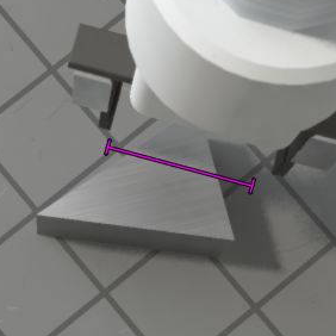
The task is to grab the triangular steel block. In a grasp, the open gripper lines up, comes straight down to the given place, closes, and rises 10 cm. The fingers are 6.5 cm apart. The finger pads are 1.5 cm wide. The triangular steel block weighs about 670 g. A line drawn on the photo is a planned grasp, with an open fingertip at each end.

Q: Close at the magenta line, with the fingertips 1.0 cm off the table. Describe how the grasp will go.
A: It slips out of the fingers as they lift.
